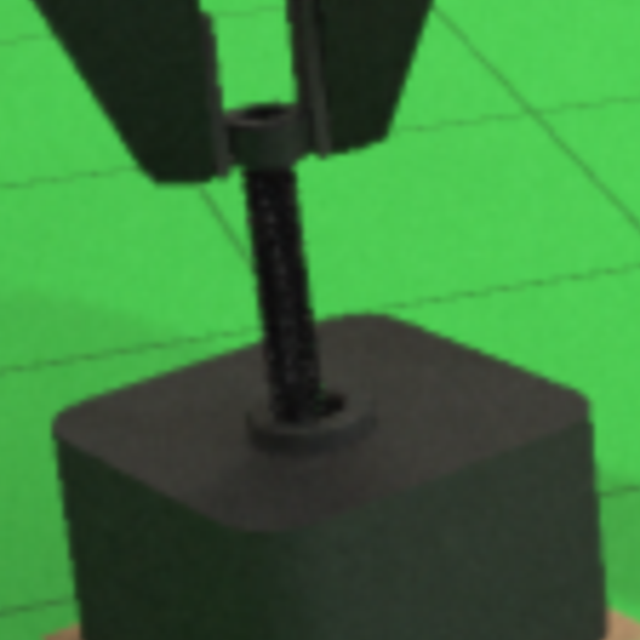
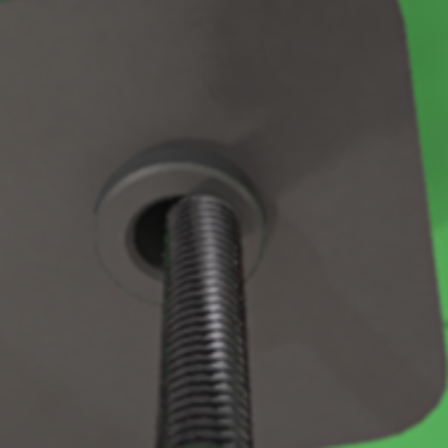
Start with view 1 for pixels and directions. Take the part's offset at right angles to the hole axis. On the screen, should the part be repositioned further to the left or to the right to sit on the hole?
It should be repositioned further to the right.
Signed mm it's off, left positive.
1 mm
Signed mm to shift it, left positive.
-1 mm
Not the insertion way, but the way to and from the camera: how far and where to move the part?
2 mm farther from the camera
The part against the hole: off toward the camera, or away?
toward the camera
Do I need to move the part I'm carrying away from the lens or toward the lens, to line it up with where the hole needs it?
I need to move it away from the lens.
